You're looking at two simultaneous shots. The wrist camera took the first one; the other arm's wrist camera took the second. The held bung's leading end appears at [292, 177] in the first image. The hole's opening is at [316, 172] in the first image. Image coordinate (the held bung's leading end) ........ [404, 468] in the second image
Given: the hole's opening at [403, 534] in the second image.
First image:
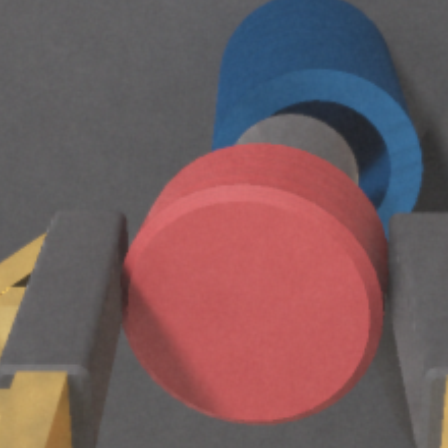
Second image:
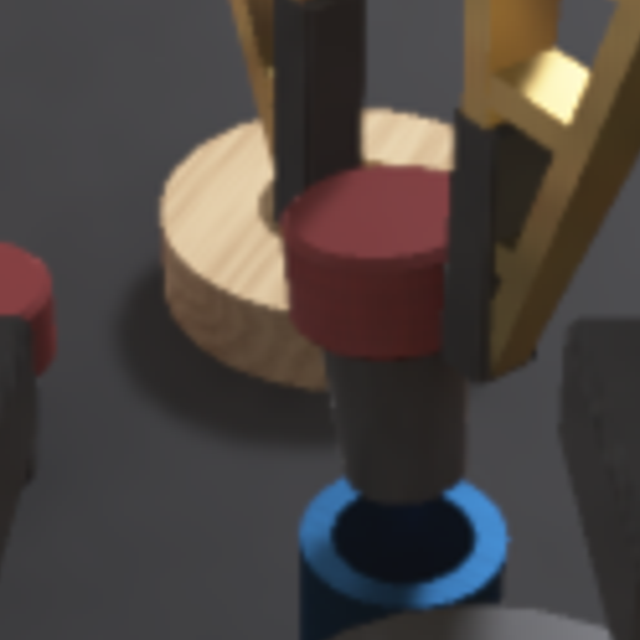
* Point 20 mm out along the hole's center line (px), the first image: [324, 248]
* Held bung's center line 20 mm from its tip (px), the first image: [265, 258]
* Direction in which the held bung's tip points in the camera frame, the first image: [0.15, -0.44, 0.88]
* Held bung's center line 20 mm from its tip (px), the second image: [393, 306]
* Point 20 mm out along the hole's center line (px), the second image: [409, 389]
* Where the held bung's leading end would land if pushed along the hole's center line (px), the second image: [402, 514]
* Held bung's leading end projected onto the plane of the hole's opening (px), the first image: [291, 155]

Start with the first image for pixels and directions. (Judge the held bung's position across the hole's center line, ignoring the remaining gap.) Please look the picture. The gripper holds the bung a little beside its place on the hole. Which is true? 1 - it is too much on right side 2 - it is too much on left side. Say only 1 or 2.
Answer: 2

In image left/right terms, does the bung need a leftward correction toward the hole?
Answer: No

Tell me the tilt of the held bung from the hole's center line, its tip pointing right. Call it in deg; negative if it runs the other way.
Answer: 8

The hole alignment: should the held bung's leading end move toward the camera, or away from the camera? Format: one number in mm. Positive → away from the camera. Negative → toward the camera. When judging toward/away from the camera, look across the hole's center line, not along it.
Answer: 2
